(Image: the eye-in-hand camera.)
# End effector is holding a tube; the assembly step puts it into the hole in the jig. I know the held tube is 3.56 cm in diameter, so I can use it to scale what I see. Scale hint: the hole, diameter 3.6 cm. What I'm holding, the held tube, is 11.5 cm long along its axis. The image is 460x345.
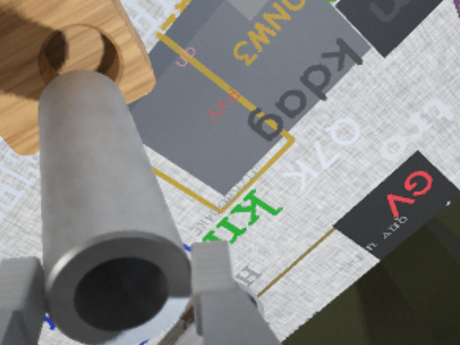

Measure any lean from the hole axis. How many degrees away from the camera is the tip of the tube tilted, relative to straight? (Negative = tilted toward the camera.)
5°

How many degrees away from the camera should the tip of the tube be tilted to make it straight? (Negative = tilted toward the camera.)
-5°

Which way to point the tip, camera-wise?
Toward the camera.

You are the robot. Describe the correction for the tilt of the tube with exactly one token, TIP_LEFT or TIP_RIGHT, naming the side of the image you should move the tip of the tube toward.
TIP_RIGHT

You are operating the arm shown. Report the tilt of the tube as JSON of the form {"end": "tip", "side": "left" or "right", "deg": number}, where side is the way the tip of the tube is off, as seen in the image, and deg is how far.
{"end": "tip", "side": "left", "deg": 3}
